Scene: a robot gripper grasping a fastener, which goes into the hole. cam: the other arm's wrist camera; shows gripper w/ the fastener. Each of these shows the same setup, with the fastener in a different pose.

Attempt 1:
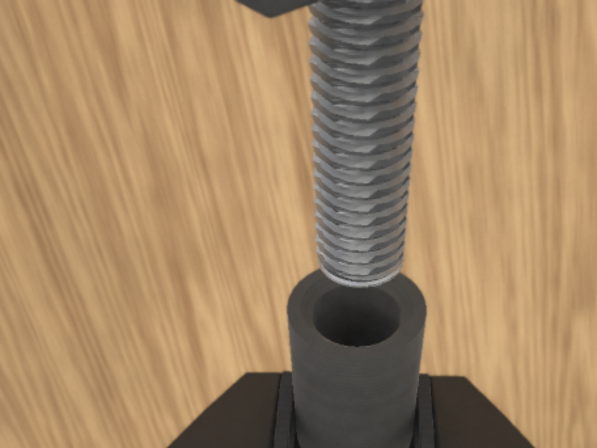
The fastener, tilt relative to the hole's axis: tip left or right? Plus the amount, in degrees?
0°
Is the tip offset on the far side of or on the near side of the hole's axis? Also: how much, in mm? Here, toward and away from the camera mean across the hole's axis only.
Far side, 1.6 mm
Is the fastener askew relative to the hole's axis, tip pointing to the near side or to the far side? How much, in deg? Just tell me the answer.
0°
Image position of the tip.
(360, 260)
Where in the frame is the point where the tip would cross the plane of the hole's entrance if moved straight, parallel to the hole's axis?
(359, 297)

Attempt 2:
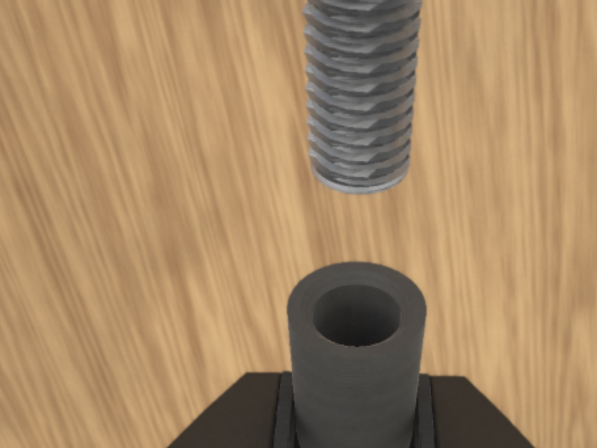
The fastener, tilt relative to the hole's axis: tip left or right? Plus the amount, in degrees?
0°
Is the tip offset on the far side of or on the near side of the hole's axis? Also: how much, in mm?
0.0 mm
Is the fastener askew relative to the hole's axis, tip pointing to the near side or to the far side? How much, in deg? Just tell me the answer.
0°
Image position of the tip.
(359, 167)
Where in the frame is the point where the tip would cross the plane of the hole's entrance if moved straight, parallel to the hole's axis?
(356, 306)

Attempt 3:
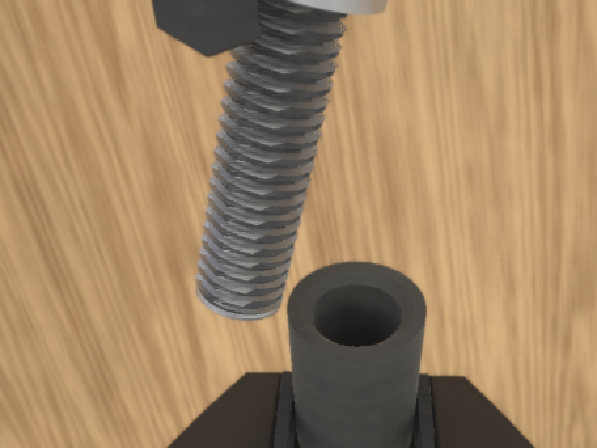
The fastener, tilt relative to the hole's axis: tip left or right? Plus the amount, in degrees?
Left, 15°
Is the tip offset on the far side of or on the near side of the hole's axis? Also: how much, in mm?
Near side, 0.4 mm
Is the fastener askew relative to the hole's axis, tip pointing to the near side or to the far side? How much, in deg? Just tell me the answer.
Near side, 9°
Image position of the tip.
(238, 296)
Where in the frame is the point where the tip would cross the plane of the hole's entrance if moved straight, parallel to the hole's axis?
(241, 315)

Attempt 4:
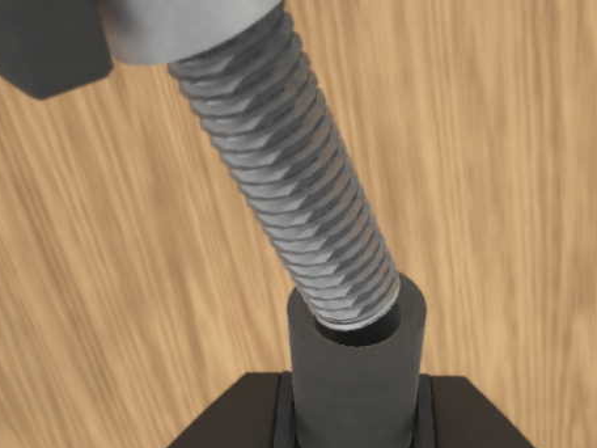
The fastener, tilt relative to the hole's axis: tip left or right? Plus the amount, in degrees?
Right, 20°
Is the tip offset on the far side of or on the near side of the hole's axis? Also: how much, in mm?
Near side, 6.0 mm
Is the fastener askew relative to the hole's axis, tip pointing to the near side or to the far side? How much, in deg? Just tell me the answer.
Far side, 6°
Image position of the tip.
(356, 295)
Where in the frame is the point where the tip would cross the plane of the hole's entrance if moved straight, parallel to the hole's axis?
(355, 343)

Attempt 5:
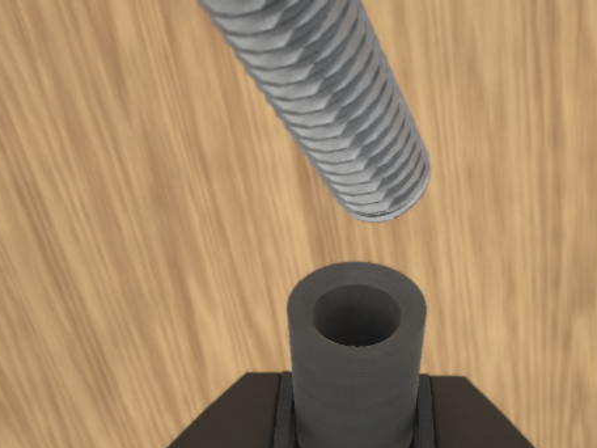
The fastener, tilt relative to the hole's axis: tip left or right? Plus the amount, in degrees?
Right, 21°
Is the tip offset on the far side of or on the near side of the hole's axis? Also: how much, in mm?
Near side, 0.9 mm
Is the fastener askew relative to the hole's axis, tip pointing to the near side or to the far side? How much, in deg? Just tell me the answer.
Far side, 22°
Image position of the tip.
(384, 180)
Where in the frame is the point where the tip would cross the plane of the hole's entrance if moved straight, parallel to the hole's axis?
(377, 312)

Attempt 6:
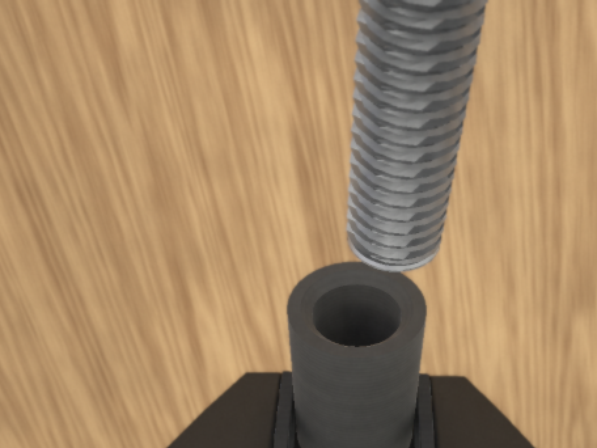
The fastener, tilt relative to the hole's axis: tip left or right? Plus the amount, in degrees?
Left, 2°
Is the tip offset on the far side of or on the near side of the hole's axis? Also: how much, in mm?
Near side, 2.1 mm
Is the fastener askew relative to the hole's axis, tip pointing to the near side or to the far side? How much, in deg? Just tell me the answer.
Far side, 5°
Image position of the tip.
(393, 240)
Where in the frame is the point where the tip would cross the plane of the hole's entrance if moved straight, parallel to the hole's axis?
(388, 320)

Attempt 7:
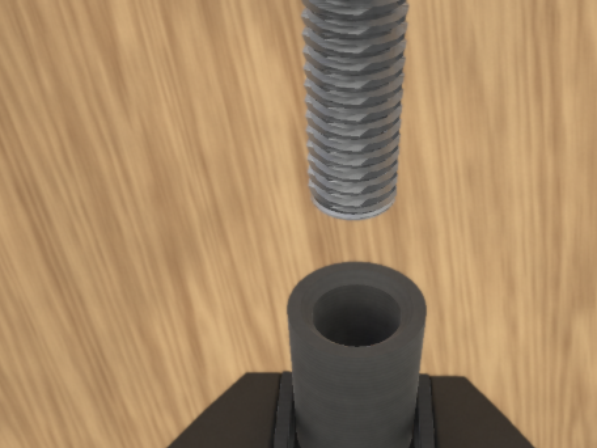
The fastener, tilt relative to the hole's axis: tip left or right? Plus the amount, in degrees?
0°
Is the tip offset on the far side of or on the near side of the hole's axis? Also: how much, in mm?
Far side, 6.7 mm
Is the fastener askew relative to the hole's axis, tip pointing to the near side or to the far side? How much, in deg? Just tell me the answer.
0°
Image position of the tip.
(352, 196)
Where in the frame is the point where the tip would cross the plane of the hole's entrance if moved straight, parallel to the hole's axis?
(352, 268)

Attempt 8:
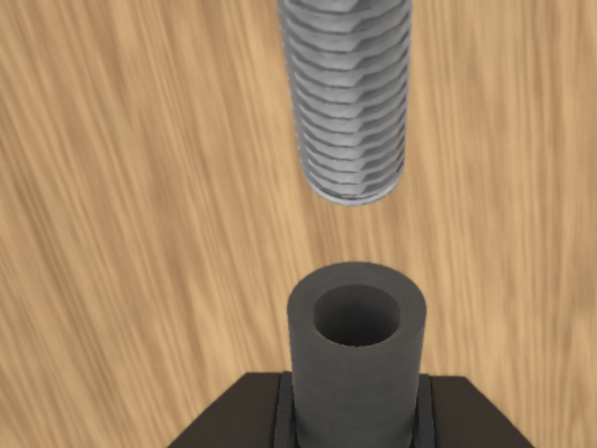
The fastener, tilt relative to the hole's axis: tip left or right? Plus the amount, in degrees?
Right, 2°
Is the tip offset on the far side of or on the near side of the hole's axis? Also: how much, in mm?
Near side, 1.4 mm
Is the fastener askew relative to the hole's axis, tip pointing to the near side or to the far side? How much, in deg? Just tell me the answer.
Far side, 19°
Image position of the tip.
(353, 165)
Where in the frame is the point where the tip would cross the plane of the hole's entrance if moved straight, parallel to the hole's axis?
(351, 314)
